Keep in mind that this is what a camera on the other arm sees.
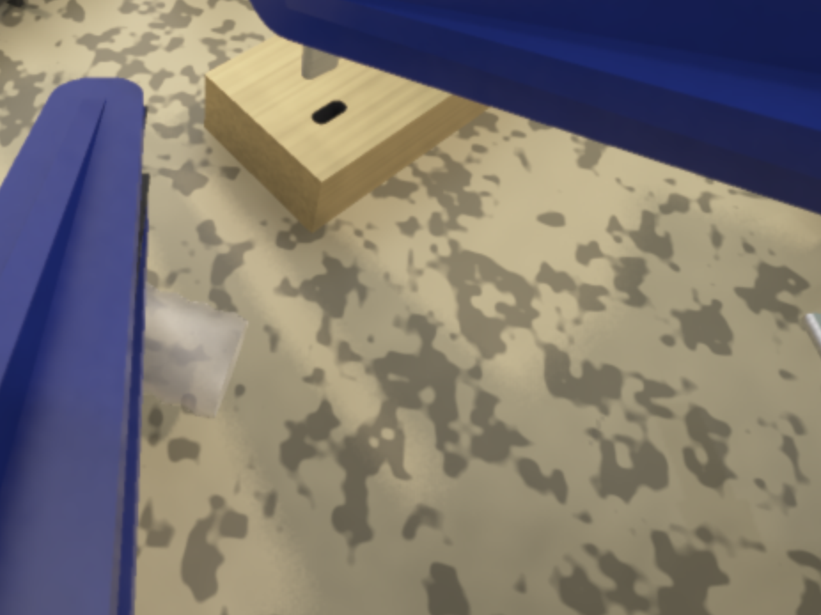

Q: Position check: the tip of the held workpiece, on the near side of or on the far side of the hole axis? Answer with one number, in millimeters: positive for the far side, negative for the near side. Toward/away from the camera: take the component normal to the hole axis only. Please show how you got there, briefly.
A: Leading end at (319, 69), hole at (329, 112)
Gap along the axis ≈ 17.4 mm
Pushed straight in, it lands at (307, 146)
Its miss has a component of 38.1 px to the near side
Scale that way ≈ 4.63 px/mm
Offset = 38.1 / 4.63 = 8.2 mm
=> -8.2
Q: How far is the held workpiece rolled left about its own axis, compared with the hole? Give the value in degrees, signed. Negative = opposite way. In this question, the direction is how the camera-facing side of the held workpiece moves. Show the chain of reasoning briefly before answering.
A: Across its leading end, its midline runs from (302, 77) to (336, 61)
Matched to the hole, that would run from (304, 79) to (334, 59)
So it's rolled about 9° left
=> 9
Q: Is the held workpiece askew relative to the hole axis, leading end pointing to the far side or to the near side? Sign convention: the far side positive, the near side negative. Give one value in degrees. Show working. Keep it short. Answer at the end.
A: If it were straight, the held workpiece would be seen about 46° from end-on
It's seen about 41° from end-on
Its rear end leans 46 - 41 = 5° to the near side, so its leading end points to the far side
=> 5
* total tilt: 6 degrees
